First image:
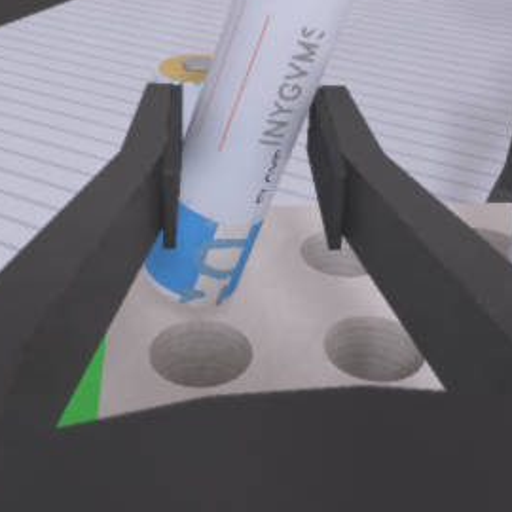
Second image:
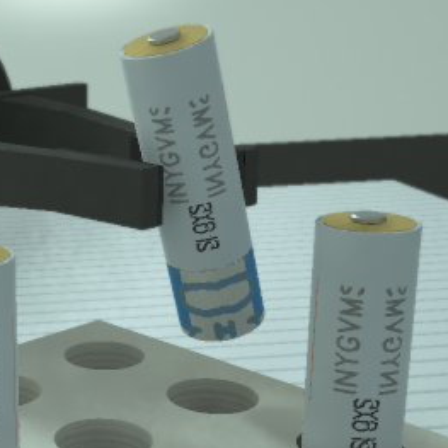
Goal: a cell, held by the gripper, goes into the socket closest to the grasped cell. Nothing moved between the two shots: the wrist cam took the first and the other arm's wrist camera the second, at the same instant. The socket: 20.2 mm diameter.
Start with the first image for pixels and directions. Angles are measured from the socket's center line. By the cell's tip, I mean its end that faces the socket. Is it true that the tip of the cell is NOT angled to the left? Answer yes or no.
no
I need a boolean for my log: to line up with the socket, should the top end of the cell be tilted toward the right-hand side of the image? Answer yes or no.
no
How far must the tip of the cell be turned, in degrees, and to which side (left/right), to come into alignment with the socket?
18 degrees, right
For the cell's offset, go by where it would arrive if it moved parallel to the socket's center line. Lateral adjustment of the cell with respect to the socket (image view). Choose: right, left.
Right
